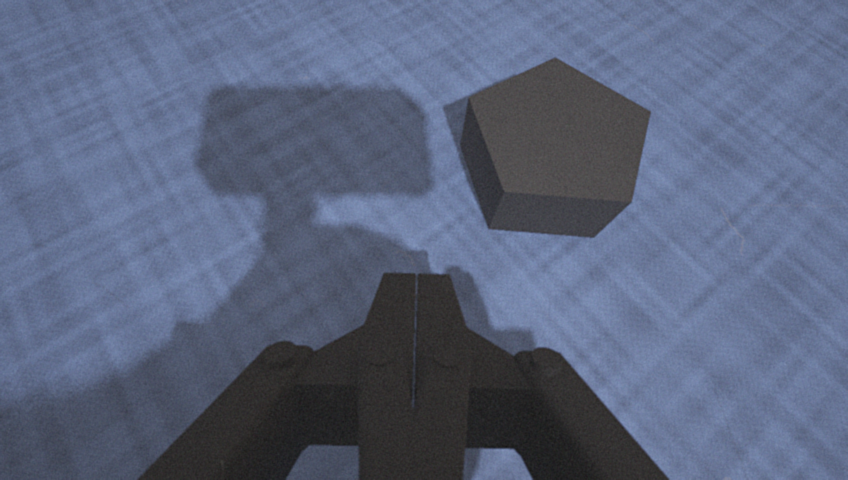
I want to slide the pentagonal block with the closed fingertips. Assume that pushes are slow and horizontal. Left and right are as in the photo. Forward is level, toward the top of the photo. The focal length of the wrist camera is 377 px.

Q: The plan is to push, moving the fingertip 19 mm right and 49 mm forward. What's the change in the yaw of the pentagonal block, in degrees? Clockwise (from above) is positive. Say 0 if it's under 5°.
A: 24

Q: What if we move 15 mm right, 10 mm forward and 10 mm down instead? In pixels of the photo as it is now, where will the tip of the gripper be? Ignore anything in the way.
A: (471, 271)

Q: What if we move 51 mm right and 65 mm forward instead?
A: (584, 90)
